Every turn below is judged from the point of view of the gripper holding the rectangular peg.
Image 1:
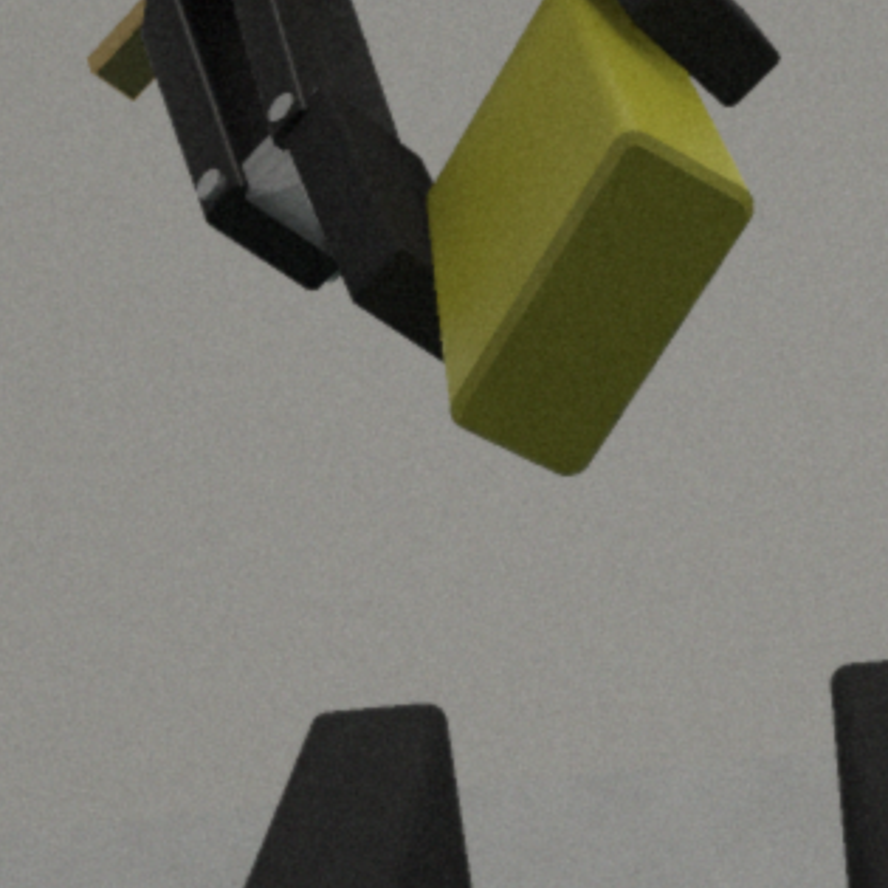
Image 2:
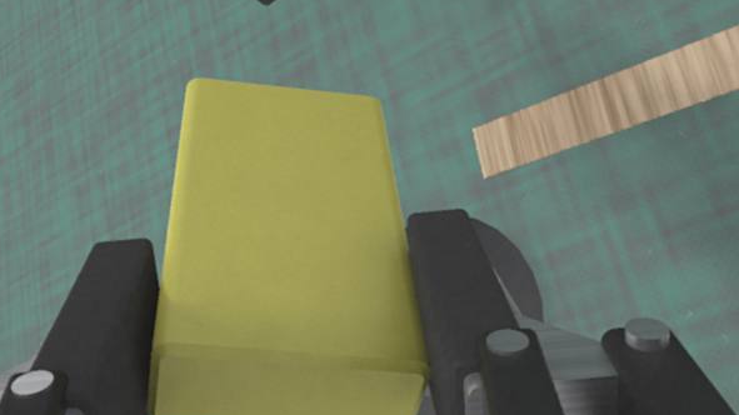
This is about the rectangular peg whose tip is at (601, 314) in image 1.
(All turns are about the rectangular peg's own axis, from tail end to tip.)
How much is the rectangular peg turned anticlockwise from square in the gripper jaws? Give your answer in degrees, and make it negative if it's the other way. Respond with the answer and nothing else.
-14
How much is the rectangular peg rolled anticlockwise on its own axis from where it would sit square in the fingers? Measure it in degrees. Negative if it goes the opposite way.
-14
